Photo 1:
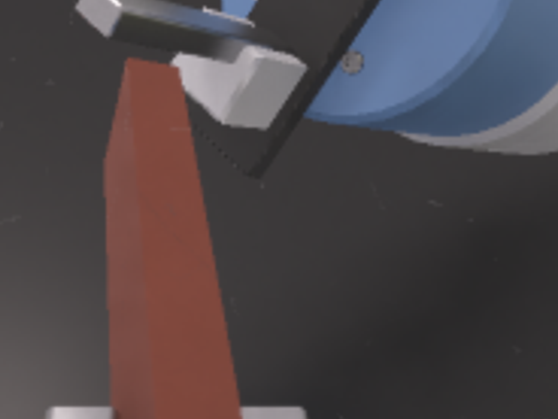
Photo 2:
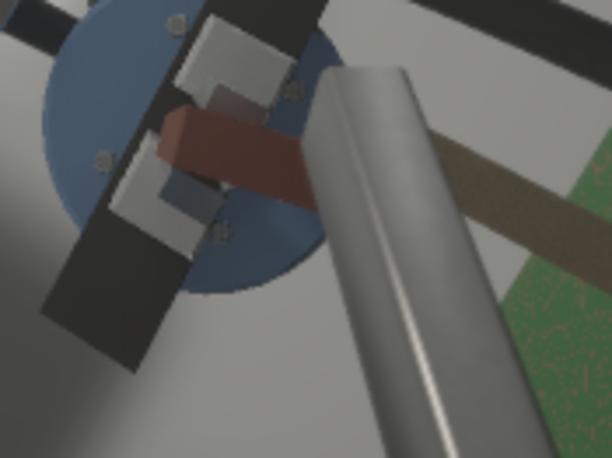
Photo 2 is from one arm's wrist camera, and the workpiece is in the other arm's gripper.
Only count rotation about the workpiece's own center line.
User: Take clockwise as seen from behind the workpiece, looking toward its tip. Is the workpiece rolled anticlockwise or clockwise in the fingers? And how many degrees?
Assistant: 13° clockwise
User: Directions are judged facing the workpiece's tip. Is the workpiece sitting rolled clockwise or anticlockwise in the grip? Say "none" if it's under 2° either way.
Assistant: Anticlockwise
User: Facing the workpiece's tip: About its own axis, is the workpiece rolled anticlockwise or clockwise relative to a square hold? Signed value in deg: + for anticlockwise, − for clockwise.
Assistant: 13
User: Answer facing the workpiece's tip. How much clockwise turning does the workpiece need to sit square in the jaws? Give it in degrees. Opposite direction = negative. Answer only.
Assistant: 13
